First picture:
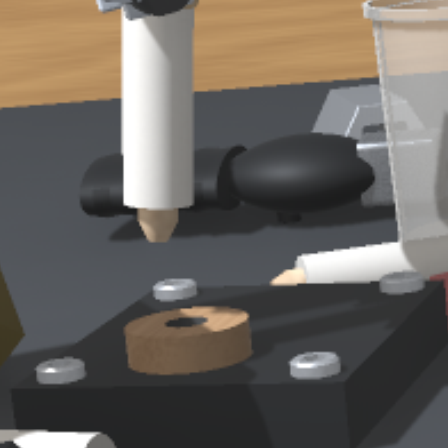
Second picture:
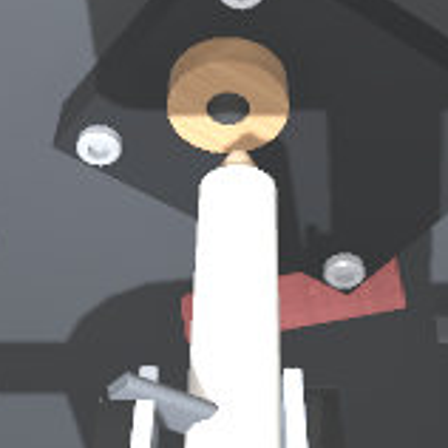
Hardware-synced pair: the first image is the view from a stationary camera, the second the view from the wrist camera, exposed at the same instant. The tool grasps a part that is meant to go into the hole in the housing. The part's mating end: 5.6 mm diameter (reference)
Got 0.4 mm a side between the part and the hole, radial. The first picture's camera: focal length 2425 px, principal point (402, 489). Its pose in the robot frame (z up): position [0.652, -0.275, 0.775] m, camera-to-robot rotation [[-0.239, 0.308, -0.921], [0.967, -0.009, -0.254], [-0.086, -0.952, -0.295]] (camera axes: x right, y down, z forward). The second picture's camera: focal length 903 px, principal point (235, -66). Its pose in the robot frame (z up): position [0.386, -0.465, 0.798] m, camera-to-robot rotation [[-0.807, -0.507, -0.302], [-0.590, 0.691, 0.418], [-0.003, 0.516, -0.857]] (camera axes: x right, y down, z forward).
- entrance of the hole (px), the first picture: (186, 321)
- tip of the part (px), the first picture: (158, 240)
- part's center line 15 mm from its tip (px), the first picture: (158, 134)
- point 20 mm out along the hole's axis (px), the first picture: (170, 182)
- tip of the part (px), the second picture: (238, 156)
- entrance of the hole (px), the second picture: (227, 108)
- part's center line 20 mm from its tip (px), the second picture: (236, 296)
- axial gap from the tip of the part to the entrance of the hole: 11.9 mm
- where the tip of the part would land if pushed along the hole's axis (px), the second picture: (238, 96)
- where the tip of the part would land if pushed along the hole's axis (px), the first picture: (167, 322)
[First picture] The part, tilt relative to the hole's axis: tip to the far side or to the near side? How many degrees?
near side, 1°
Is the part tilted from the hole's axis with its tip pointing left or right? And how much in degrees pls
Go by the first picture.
left, 7°
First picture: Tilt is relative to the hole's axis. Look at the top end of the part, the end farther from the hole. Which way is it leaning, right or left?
Right
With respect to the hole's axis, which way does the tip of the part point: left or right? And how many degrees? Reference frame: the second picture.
right, 1°
